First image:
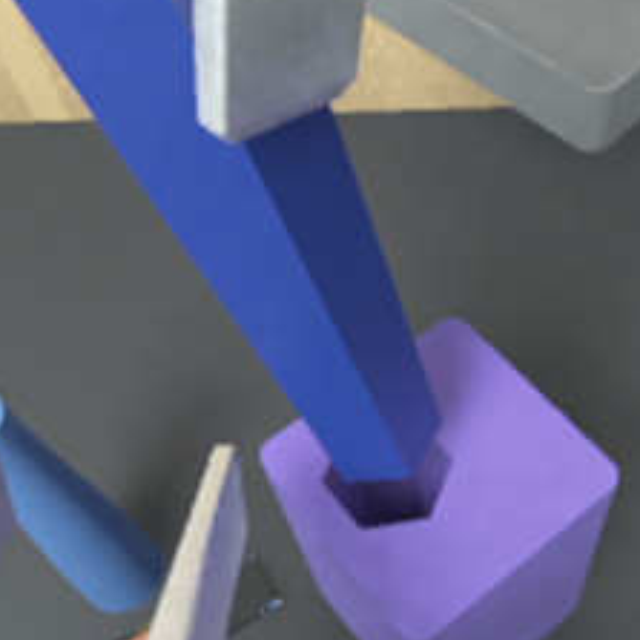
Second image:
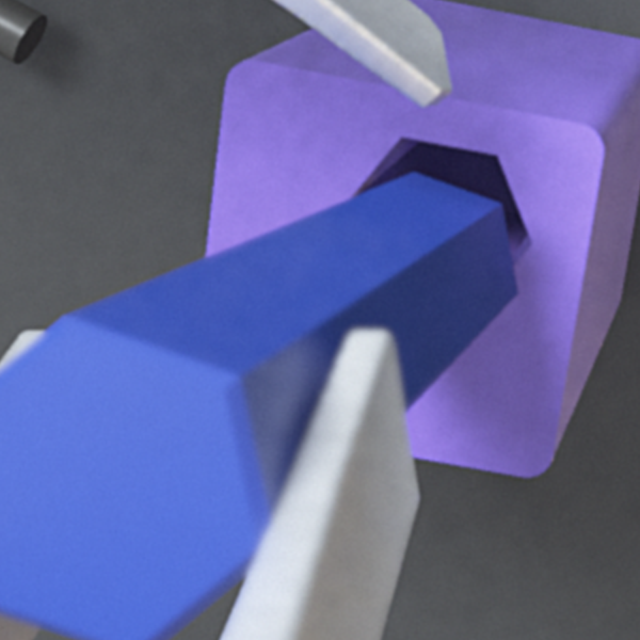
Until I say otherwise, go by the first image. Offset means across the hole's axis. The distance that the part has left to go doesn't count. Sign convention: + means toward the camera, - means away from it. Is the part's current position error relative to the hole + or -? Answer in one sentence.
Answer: The error is -.

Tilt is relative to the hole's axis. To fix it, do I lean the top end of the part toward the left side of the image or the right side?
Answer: Right side

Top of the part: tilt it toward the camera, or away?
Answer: Away

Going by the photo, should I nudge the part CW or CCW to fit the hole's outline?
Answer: Nudge it 9° CCW.
